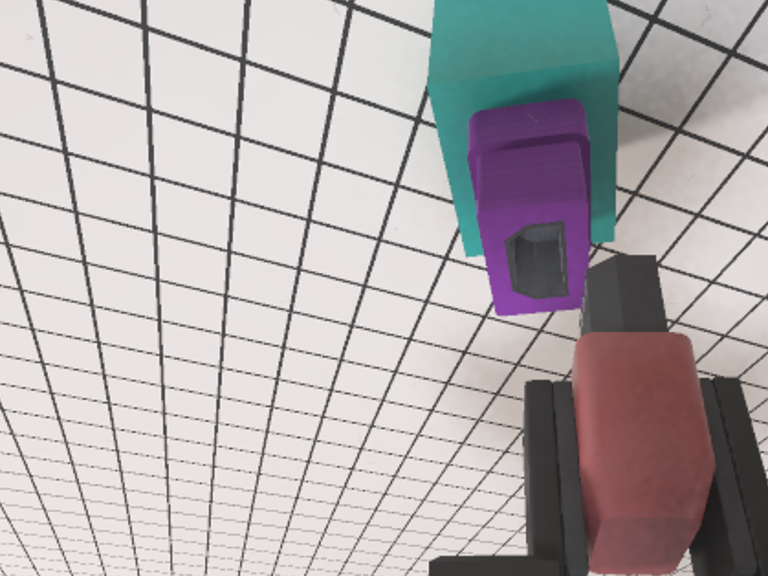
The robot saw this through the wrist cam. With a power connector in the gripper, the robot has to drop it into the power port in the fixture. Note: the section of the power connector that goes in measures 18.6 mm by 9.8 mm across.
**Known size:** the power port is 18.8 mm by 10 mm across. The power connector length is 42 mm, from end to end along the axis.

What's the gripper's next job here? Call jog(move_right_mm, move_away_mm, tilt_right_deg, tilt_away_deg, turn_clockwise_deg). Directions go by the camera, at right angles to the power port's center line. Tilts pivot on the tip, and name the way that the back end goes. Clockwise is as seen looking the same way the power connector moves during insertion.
jog(-12.7, 15.8, 2, 2, -7)

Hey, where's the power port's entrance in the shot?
(537, 263)

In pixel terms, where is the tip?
(613, 298)

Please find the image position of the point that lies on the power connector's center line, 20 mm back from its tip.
(624, 402)

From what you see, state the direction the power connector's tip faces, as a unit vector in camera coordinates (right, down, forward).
[0.04, -0.81, 0.59]

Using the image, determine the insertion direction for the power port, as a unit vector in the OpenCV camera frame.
[0.00, -0.82, 0.57]

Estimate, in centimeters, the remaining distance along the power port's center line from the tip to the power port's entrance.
2.6 cm

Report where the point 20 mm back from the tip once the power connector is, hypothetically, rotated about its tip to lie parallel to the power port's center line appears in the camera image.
(629, 403)

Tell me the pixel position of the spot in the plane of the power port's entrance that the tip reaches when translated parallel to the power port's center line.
(597, 191)
